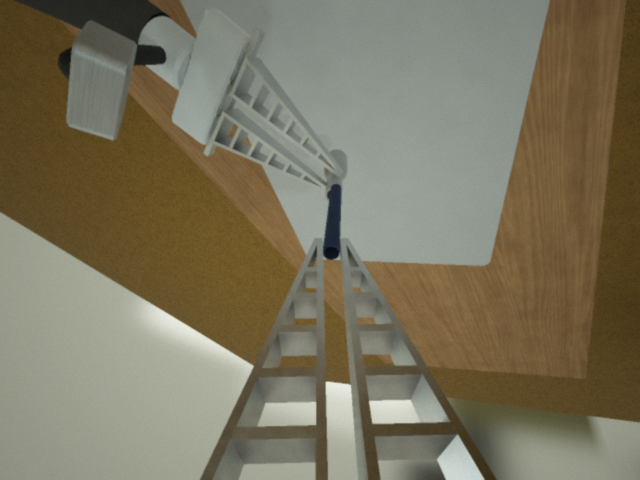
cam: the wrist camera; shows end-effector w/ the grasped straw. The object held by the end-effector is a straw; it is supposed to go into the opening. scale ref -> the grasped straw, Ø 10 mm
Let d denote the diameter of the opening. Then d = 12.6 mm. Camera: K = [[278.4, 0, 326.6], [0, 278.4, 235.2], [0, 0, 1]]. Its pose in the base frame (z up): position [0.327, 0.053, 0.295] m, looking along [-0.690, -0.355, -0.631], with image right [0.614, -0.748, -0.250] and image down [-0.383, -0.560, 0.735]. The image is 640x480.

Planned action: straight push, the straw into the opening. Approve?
Not yet. Swing the straw's back end 6° farther from the camera, pivoting on its tip. Shift the straw 2 mm left and 10 mm farther from the camera. Then push it straight in.

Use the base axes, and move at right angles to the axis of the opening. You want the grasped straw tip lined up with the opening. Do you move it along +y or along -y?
-y

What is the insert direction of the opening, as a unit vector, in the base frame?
[-0.29, 0.00, -0.96]

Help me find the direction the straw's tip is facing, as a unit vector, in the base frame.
[-0.37, -0.07, -0.93]
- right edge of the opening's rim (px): [340, 195]
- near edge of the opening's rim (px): [333, 189]
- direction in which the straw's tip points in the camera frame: [0.06, -0.50, 0.86]
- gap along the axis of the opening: 7 mm
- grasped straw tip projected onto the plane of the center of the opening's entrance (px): [336, 185]
